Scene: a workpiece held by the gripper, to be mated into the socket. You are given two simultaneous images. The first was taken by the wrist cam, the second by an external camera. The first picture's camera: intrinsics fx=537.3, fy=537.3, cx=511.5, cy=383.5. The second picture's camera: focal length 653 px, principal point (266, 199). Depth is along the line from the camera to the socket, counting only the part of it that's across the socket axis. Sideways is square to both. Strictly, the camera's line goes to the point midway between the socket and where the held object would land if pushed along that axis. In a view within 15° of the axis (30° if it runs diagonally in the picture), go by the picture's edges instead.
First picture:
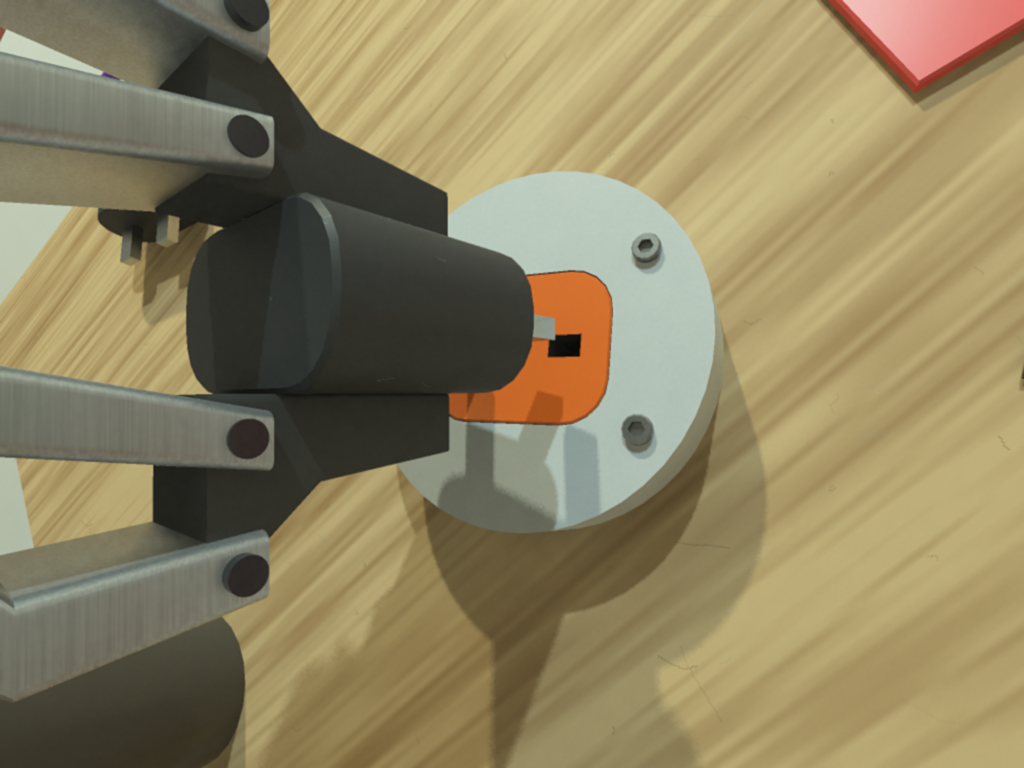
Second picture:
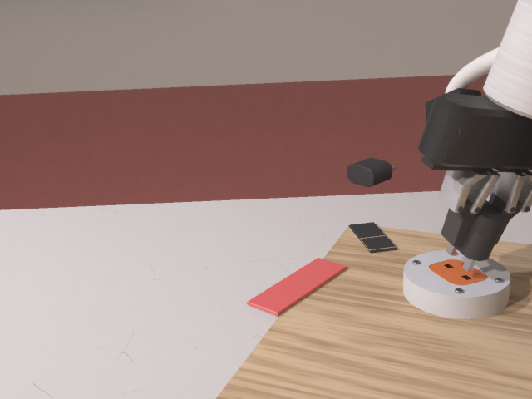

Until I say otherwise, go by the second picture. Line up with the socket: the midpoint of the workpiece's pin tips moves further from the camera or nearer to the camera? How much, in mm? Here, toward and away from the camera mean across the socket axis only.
0.0 mm
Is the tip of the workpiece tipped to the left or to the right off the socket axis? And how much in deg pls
17 degrees left
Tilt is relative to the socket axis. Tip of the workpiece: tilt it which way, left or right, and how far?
17° to the right
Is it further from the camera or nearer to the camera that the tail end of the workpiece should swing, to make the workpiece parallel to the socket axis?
further
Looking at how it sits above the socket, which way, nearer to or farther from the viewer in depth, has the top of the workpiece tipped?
Toward the viewer
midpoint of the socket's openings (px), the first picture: (517, 347)
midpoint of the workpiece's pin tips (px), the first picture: (499, 335)
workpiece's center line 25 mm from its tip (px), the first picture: (402, 323)
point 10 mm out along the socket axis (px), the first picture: (496, 334)
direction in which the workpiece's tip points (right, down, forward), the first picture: [0.63, 0.01, 0.77]
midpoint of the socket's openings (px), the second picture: (457, 271)
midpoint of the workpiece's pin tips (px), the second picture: (458, 261)
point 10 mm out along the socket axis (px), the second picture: (458, 260)
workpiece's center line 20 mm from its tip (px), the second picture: (467, 240)
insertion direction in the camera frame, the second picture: [0.04, 0.94, 0.35]
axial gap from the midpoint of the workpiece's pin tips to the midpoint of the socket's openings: 8.9 mm
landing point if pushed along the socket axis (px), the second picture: (457, 271)
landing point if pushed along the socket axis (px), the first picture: (517, 346)
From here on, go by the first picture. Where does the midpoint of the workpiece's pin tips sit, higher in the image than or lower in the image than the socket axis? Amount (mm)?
0.1 mm higher
